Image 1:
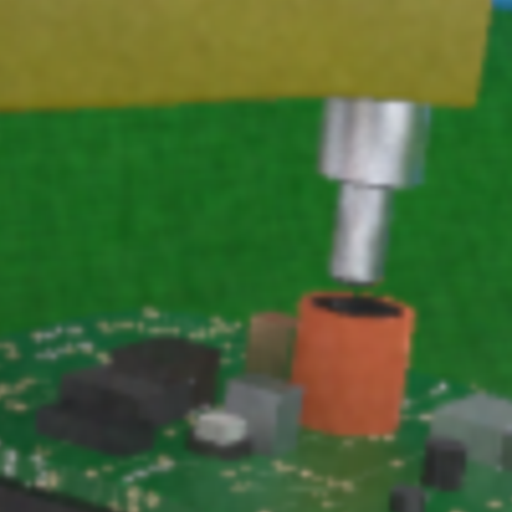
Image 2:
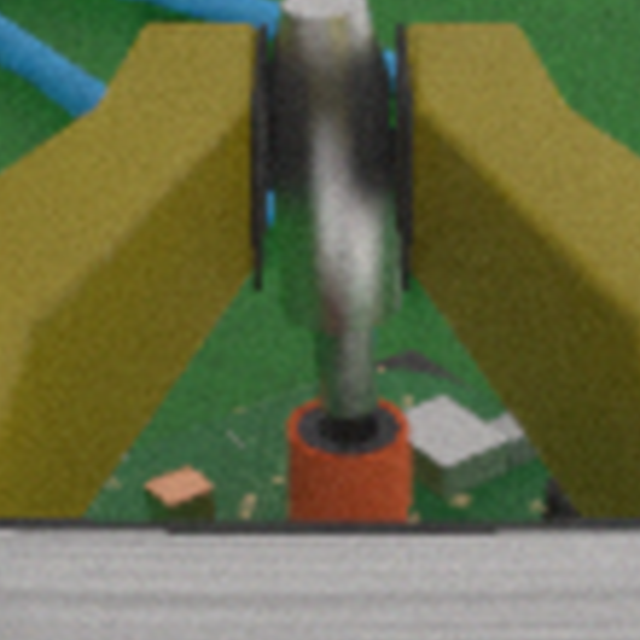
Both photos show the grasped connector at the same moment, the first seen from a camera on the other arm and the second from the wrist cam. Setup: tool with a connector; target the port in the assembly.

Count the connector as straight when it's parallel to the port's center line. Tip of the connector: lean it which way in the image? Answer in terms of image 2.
Left

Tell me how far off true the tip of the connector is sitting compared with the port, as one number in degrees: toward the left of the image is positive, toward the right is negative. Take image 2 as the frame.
-3°

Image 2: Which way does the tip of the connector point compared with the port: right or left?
Right
